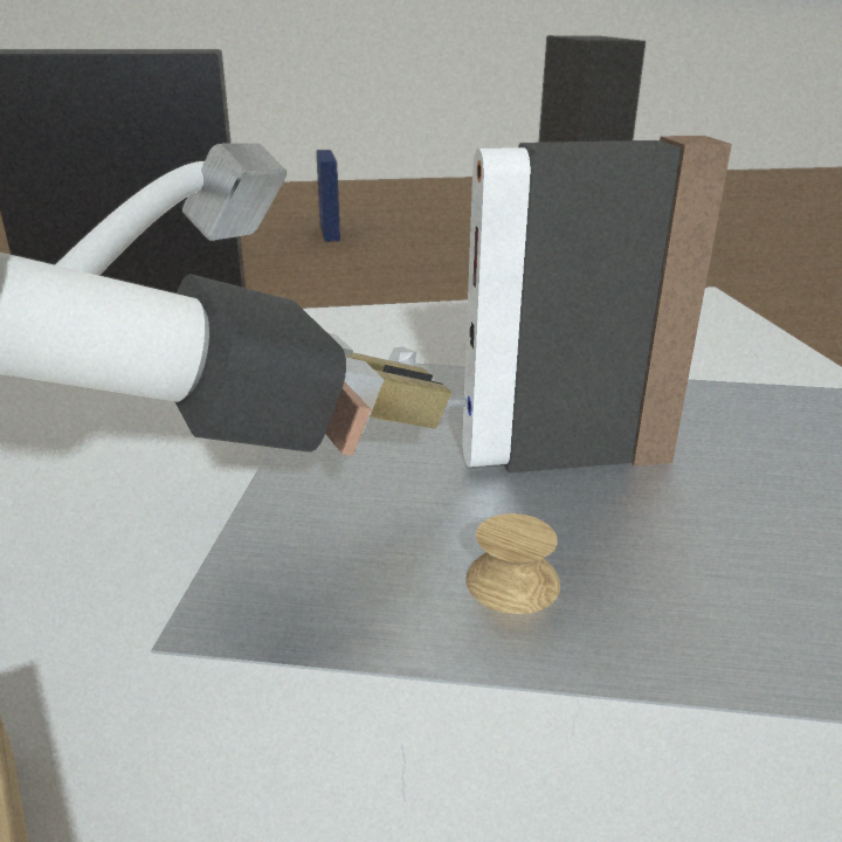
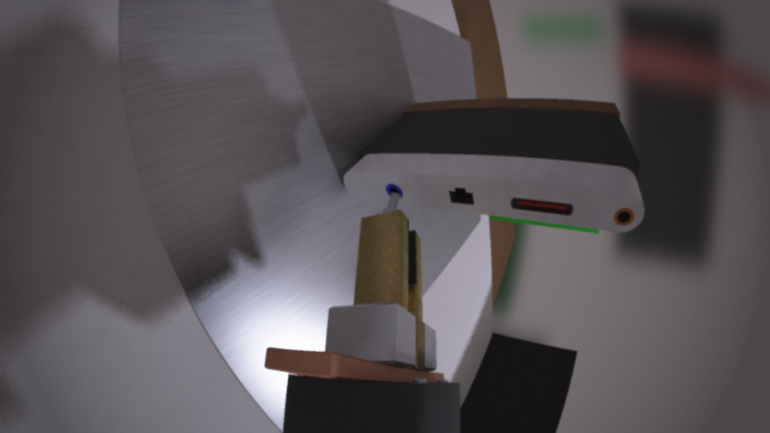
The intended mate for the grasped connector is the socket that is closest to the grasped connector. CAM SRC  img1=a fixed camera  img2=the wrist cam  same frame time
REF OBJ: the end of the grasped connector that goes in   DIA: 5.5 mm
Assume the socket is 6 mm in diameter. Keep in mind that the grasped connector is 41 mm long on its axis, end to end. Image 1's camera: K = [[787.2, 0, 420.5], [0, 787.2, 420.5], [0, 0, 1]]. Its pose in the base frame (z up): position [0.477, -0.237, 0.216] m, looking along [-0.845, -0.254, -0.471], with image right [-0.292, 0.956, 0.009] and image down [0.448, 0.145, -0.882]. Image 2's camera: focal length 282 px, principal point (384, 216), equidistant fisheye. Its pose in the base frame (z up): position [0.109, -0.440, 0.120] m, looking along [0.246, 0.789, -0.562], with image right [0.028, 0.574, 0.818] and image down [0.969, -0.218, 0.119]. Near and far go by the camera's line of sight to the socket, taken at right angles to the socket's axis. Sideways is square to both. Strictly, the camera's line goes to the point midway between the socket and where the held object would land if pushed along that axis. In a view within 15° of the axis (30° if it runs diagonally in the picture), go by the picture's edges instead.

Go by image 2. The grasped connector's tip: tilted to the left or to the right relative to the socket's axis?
left
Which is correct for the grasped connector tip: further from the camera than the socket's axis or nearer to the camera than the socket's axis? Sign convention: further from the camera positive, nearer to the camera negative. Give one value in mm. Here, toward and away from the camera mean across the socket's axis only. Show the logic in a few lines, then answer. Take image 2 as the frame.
Image 2: tip at (395, 194), socket at (394, 191)
Image 1: tip at (464, 401), socket at (469, 405)
Let g be the gap along the axis, d the offset away from image 2's camera, and s the offset to the right in image 2
s ≈ 1.7 mm
In image 2 it looks 0.7 mm out along the axis: 0.75 g + 0.66 d = 0.7
In image 1 it looks -2.2 mm across the axis (down is positive): 0.96 d - 0.28 s = -2.2
Solving: g = 2.5 mm, d = -1.8 mm
=> -1.8
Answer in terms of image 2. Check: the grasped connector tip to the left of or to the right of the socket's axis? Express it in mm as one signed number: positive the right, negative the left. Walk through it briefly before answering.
Tip at (395, 194), socket at (394, 191)
Gap along the axis ≈ 2.6 mm
Pushed straight in, it lands at (398, 191)
Its miss has a component of 3.1 px to the right
Scale that way ≈ 1.87 px/mm
Offset = 3.1 / 1.87 = 1.7 mm
=> 1.7
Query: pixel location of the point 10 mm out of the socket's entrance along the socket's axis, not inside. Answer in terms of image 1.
(449, 407)
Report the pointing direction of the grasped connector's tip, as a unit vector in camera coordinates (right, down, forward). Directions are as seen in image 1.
[0.86, -0.04, 0.51]
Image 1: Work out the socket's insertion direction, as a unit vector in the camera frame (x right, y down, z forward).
[0.99, -0.07, 0.15]
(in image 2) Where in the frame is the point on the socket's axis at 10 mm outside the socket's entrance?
(384, 202)
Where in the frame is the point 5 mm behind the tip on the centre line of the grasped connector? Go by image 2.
(393, 202)
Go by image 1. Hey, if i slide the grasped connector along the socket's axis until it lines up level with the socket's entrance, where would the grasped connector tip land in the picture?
(469, 401)
